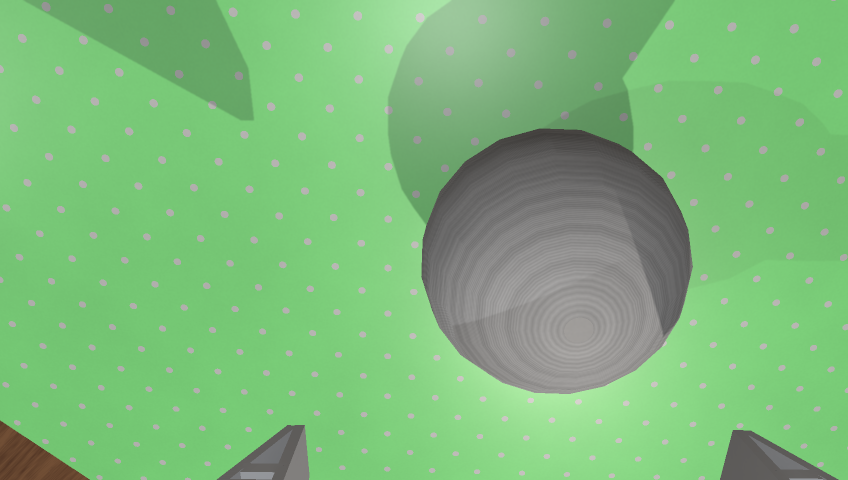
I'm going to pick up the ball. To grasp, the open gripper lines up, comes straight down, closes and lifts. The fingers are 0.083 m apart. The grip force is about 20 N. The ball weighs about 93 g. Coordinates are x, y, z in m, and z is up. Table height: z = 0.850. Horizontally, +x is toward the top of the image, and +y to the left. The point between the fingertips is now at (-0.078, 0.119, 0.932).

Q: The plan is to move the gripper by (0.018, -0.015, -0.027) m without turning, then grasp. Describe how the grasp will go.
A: It slips out of the fingers as they lift.

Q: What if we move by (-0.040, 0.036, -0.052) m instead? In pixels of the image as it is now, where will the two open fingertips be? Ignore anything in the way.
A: (230, 430) and (505, 433)

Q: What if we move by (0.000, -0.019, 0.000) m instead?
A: (401, 450) and (821, 455)
